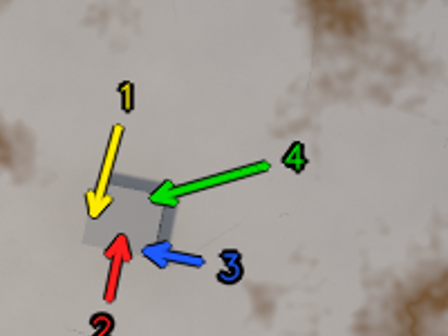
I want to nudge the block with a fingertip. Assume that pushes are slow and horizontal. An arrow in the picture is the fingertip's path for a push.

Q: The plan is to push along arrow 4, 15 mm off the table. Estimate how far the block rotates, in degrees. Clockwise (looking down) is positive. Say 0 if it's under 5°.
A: -7
